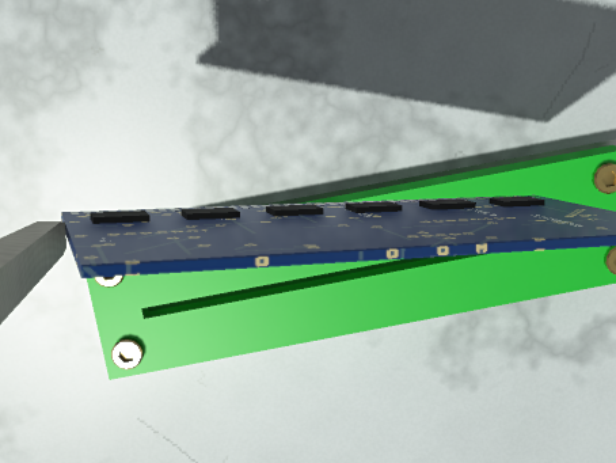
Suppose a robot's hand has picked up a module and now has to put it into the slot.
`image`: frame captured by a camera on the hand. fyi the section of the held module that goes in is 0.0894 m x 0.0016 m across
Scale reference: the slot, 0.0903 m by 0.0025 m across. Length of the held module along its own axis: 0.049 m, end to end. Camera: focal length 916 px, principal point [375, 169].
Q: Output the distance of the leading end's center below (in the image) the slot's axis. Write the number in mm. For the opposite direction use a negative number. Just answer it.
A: -22

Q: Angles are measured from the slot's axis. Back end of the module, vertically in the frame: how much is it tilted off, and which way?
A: 2°, up

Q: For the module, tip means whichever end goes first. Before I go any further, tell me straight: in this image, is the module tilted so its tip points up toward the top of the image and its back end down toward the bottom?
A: No

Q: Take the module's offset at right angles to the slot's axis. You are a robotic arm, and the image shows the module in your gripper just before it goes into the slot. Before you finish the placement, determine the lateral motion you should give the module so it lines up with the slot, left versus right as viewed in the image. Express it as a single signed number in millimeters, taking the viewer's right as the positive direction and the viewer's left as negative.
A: +5 mm

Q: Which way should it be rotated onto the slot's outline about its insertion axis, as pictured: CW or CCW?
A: CCW

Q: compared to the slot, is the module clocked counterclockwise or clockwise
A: clockwise

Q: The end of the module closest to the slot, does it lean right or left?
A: It leans left.

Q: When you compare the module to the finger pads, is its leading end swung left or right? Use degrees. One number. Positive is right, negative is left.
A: -22

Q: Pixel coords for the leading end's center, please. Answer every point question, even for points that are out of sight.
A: [320, 207]

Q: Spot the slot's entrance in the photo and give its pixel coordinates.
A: [343, 275]

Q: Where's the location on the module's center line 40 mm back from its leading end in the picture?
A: [408, 240]

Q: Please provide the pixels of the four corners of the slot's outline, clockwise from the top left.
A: [147, 307], [533, 234], [535, 245], [149, 317]

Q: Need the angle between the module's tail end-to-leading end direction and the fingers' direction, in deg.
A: 24°

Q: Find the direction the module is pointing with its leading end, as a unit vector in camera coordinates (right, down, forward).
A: [-0.37, -0.08, 0.93]

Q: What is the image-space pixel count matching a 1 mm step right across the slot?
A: 4.5

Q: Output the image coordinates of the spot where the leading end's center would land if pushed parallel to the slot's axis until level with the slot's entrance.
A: [320, 180]

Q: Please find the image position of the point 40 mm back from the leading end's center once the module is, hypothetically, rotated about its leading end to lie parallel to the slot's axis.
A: [320, 254]

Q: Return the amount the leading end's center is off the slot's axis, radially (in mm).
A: 22 mm
